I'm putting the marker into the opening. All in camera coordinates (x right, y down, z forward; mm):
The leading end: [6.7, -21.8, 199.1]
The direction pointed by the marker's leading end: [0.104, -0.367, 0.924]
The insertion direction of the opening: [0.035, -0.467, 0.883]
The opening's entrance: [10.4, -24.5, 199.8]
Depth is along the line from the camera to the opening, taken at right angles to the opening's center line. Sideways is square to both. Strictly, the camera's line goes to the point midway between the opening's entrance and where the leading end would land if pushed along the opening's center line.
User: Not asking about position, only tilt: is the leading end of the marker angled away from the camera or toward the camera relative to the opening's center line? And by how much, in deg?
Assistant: away, 6 degrees

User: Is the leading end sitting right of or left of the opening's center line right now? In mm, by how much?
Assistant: left, 3.7 mm

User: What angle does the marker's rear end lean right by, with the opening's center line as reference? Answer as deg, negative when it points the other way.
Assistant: -4
